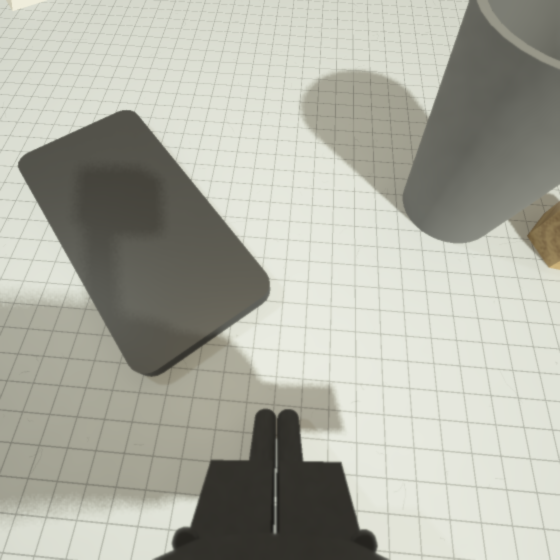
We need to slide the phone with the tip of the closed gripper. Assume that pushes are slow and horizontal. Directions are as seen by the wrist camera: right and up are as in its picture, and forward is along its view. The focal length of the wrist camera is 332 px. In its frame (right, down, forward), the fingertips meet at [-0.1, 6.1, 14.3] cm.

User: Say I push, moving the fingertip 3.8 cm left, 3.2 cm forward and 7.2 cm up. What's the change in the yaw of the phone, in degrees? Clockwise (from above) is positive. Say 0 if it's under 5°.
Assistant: -8

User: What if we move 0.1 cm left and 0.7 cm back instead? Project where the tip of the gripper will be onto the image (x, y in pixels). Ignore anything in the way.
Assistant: [273, 430]

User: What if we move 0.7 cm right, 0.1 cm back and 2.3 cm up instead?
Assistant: [293, 370]

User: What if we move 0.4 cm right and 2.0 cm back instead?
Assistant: [285, 446]

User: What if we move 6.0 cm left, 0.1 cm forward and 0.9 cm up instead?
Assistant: [139, 400]

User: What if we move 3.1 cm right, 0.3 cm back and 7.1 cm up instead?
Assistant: [349, 256]

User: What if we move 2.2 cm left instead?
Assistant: [225, 422]
